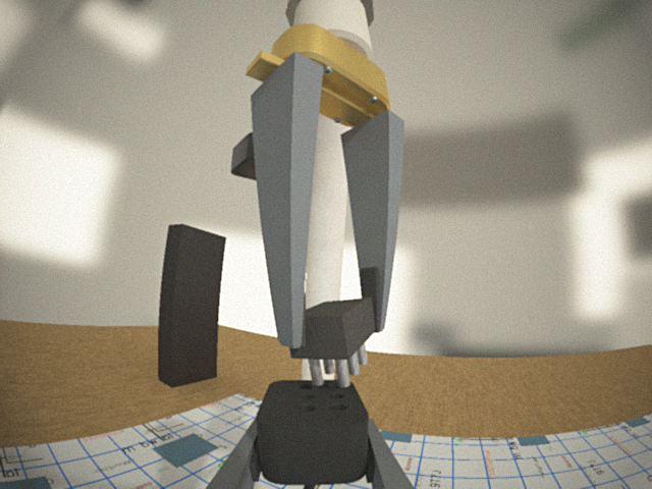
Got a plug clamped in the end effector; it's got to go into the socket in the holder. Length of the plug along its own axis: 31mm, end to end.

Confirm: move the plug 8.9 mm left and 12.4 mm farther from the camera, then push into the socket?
Not yet. That move goes the wrong way. Tilt the plug's tail end 8 degrees right and 5 degrees farther from the camera, pivoting on its leading end. Roll it 29 degrees counterclockwise, as seen from its tail end. Move the plug 8.9 mm left and 12.4 mm closer to the camera. Then push it straight in.
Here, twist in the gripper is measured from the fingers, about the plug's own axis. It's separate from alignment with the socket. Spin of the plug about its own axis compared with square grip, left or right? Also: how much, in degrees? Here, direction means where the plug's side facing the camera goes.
Right, 22 degrees
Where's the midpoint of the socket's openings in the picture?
(321, 395)
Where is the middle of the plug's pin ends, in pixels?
(341, 372)
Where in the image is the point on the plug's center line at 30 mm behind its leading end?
(332, 309)
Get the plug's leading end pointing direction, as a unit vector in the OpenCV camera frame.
[0.15, 0.99, -0.08]
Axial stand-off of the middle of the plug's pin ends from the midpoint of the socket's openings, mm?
6.3 mm
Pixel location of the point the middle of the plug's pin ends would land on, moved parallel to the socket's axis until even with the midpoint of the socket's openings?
(341, 385)
